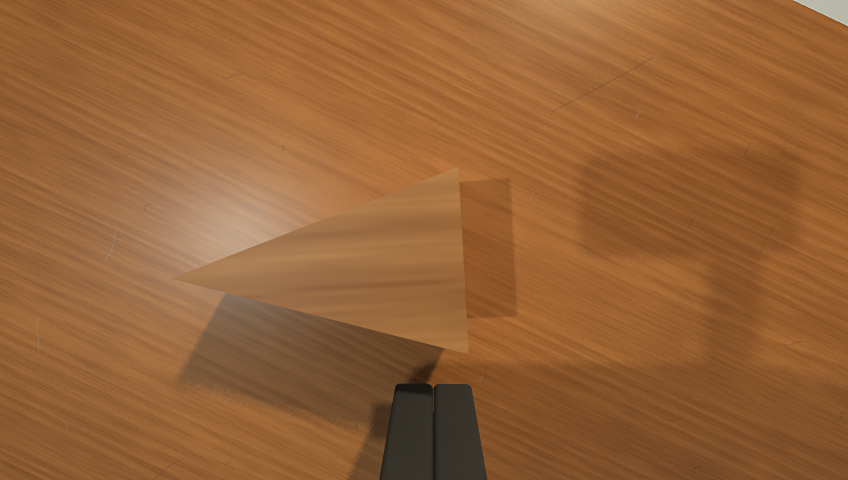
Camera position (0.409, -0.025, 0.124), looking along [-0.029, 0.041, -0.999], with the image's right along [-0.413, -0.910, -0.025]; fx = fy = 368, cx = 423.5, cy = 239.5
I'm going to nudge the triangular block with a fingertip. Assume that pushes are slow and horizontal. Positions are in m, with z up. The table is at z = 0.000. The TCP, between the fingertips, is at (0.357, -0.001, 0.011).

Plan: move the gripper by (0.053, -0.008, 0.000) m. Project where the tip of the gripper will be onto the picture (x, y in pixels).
(385, 242)

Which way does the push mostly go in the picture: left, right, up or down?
up

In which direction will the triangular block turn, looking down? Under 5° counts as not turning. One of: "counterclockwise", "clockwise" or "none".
counterclockwise
